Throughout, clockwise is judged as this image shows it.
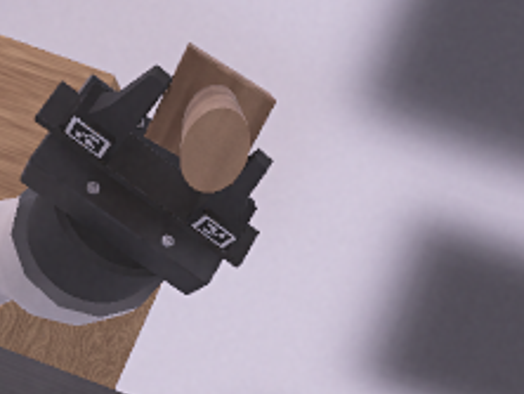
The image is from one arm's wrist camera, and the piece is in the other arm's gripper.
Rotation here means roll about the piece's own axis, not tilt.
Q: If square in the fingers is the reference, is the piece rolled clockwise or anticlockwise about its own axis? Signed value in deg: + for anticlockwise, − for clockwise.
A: 9
